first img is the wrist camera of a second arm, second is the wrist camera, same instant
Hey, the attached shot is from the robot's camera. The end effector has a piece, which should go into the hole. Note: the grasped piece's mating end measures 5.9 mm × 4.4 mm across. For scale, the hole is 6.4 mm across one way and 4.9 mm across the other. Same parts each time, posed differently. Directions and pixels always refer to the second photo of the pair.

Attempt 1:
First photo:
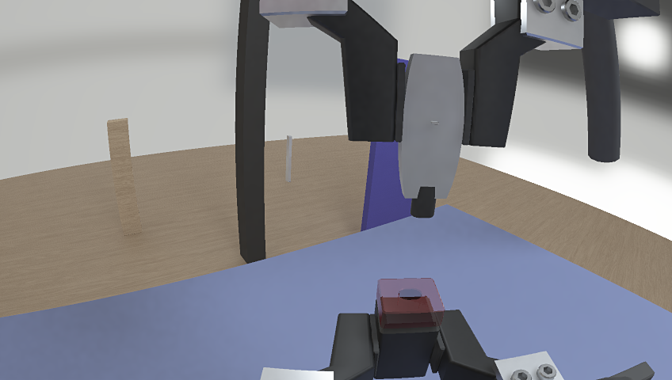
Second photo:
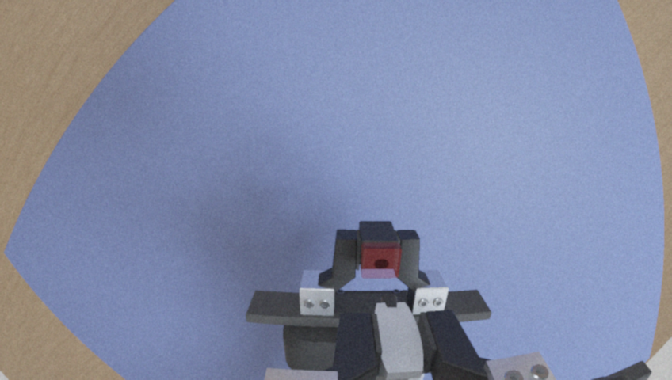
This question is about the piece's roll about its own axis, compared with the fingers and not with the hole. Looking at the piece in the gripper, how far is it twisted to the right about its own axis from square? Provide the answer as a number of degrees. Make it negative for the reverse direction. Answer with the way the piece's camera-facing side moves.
0

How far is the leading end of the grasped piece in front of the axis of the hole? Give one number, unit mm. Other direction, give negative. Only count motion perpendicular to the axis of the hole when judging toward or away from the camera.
0

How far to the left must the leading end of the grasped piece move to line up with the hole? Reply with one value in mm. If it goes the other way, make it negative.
0

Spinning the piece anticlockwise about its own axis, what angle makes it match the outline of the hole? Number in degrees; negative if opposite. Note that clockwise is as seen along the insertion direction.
0
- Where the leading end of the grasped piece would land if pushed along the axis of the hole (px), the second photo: (381, 264)
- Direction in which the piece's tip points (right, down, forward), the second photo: [0.01, -0.32, 0.95]

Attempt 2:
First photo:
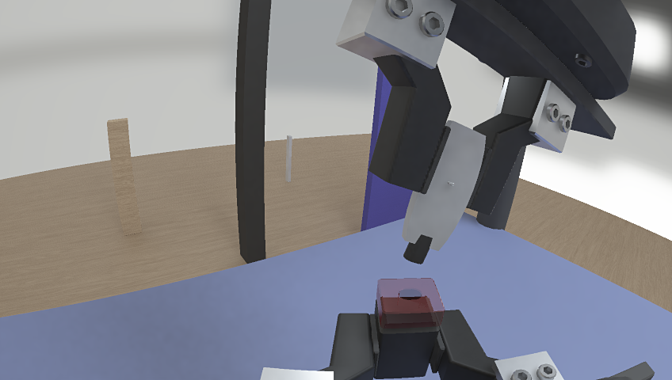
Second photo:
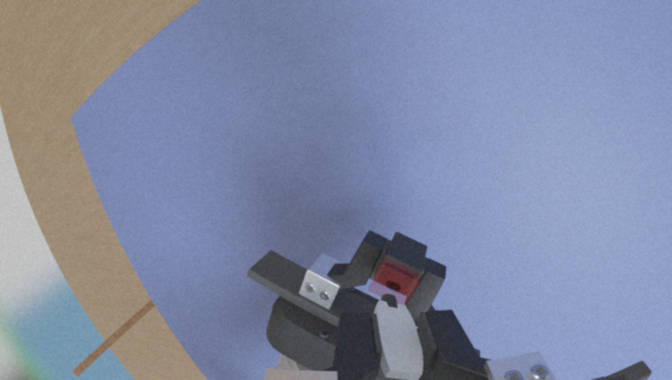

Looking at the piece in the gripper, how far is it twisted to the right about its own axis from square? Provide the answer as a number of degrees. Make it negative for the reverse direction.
16

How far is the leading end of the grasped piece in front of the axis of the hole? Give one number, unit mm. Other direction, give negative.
2

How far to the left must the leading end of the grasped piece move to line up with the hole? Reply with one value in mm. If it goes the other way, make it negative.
0

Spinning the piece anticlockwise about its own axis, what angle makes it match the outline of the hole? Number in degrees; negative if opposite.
-2
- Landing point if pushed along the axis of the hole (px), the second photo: (394, 283)
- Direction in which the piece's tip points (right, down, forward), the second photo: [0.01, -0.32, 0.95]

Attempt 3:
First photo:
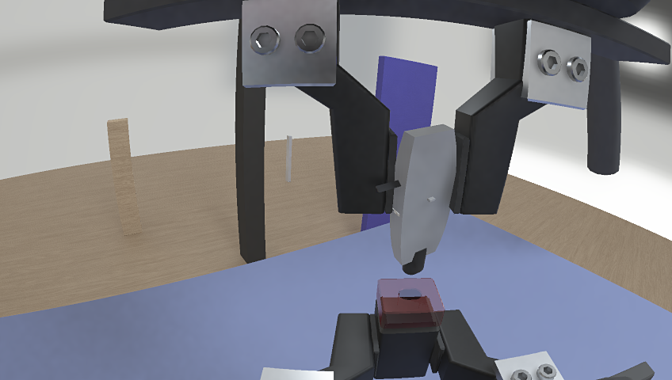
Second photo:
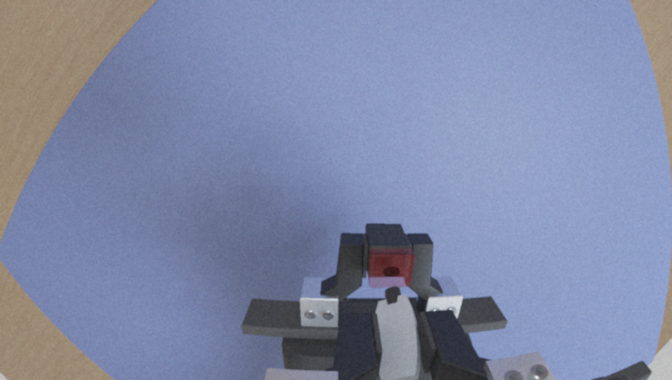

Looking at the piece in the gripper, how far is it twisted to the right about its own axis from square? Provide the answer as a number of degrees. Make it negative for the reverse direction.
-25

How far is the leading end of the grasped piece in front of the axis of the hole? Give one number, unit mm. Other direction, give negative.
-1

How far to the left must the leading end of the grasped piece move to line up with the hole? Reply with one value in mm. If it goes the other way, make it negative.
-1

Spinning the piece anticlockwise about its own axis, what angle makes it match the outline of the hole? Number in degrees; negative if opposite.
-25
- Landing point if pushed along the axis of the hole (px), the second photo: (388, 275)
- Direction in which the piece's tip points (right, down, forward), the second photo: [0.06, -0.50, 0.87]

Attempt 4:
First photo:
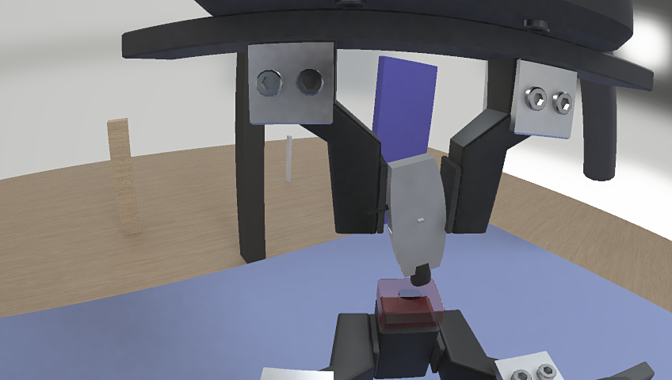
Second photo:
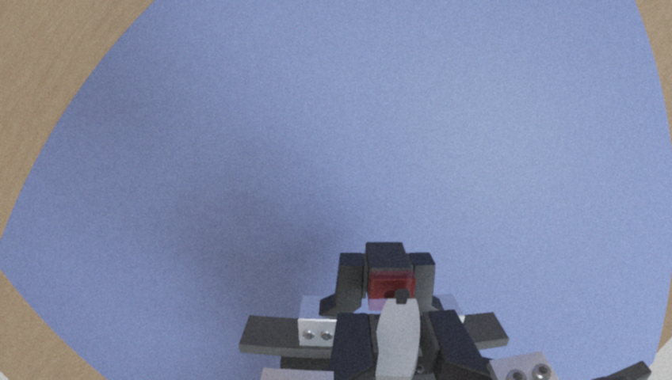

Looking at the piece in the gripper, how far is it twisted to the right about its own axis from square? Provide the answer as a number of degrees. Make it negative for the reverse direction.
-10

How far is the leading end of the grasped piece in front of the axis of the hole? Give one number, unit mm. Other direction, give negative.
2

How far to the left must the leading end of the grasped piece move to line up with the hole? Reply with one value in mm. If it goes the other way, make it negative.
4

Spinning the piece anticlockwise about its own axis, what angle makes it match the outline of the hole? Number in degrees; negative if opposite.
-10
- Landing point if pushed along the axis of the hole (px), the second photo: (401, 289)
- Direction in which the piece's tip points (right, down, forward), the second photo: [0.22, -0.44, 0.87]

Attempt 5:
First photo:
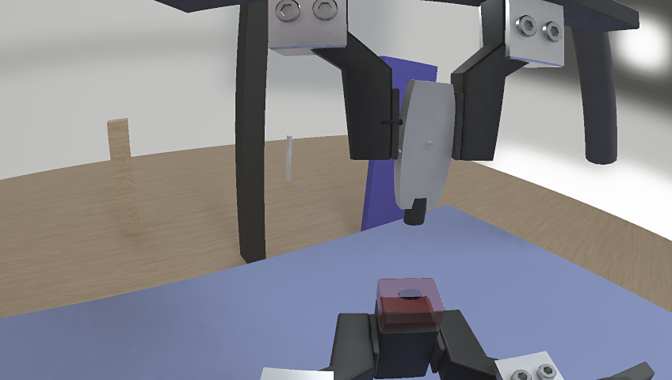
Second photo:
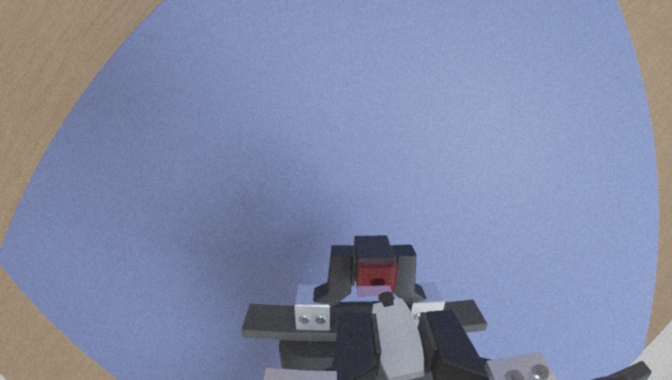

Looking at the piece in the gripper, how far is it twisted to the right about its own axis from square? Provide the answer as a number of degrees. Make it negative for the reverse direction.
-12

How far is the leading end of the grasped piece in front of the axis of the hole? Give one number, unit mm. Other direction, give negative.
8

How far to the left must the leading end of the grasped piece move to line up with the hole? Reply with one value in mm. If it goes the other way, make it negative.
2

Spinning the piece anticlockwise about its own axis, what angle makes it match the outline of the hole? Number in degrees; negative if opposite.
-12
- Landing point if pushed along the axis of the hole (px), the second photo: (379, 268)
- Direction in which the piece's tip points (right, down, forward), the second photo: [-0.05, -0.38, 0.92]
